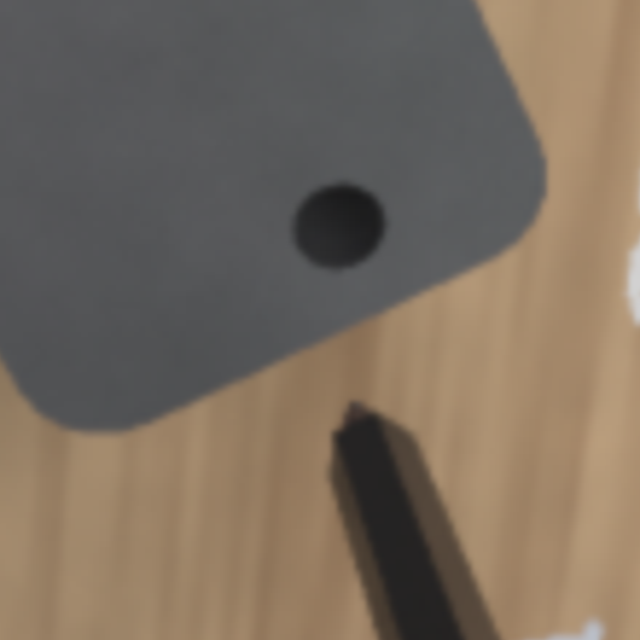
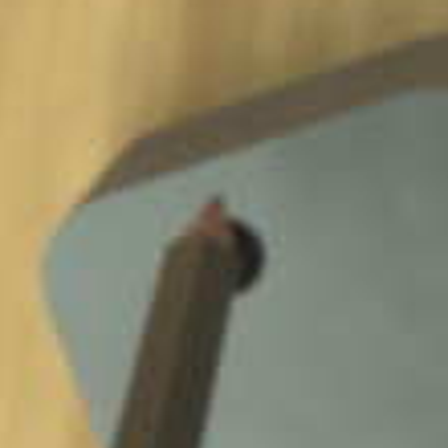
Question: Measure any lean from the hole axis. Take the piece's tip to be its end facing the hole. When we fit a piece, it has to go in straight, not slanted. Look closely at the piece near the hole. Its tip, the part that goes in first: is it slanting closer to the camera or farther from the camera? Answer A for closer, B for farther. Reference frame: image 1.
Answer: B
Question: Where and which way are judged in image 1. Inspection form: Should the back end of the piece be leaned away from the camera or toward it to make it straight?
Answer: The back end should be leaned 13° away from the camera.
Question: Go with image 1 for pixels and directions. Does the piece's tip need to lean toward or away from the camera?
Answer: It needs to lean toward the camera.
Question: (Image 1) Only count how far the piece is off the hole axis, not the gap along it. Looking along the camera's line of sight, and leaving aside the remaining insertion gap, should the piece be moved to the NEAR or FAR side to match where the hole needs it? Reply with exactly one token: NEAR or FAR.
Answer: NEAR
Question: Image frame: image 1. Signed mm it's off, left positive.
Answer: 2.8 mm
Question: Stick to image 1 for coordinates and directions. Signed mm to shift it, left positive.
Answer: -2.8 mm
